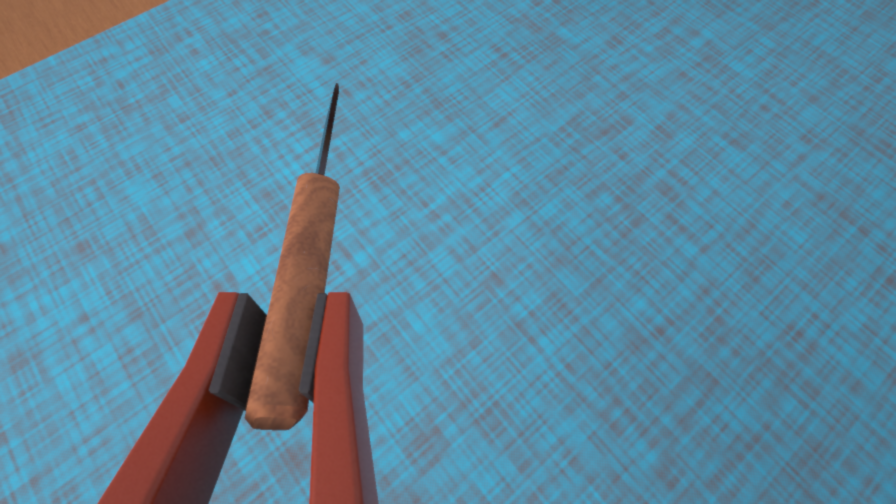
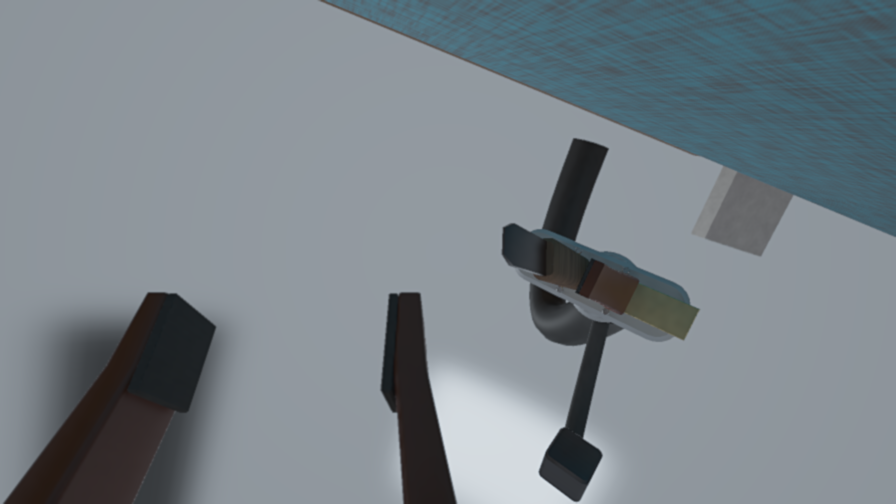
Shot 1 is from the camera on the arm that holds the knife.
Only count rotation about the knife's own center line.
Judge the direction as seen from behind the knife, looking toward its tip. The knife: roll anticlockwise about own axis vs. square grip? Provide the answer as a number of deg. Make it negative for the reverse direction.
-25

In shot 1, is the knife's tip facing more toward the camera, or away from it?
Away
